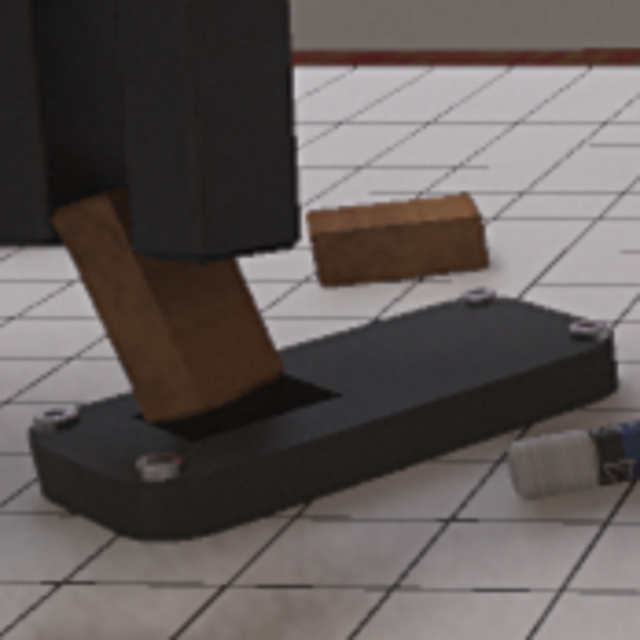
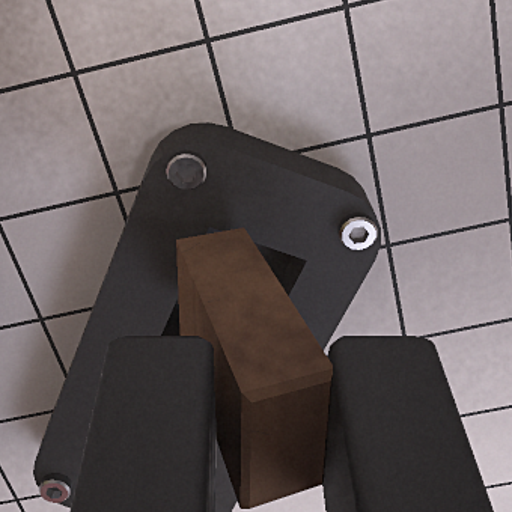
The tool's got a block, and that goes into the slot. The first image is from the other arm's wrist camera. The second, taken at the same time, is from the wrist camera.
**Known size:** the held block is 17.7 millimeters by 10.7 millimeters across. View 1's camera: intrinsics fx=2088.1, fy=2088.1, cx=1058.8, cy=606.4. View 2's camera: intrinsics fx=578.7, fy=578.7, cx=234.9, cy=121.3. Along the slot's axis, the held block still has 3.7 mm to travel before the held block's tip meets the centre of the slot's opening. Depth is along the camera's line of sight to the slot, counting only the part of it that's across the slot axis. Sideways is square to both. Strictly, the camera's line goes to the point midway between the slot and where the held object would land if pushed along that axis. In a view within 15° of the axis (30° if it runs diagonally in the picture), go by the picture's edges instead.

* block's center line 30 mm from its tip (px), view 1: [127, 196]
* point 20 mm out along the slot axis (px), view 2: [231, 395]
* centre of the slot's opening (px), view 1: [238, 405]
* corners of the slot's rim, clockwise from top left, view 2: [209, 226], [307, 260], [250, 368], [158, 340]
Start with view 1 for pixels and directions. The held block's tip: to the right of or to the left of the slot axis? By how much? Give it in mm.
left, 2.3 mm
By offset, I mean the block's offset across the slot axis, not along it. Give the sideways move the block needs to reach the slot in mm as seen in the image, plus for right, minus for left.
+2.3 mm
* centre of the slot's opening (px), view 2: [230, 301]
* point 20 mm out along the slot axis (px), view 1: [212, 273]
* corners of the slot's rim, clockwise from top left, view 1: [130, 416], [280, 371], [344, 395], [192, 442]
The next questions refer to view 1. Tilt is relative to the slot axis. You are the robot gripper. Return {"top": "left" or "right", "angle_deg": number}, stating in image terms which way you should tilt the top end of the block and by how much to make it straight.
{"top": "right", "angle_deg": 13}
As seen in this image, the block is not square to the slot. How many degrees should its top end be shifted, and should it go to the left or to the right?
13 degrees, to the right
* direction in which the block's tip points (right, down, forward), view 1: [0.30, 0.90, 0.31]
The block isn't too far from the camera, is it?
No, it isn't.
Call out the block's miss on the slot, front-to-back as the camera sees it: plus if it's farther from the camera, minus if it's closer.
-7.6 mm
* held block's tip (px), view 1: [220, 400]
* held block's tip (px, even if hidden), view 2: [210, 278]
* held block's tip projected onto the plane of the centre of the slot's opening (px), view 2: [210, 265]
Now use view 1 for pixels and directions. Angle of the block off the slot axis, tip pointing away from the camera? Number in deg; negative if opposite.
-13
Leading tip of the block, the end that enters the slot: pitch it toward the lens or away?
Away
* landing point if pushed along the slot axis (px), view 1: [225, 425]
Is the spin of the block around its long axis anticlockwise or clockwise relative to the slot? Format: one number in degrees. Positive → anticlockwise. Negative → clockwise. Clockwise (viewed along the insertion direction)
+22
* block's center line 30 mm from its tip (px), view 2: [284, 437]
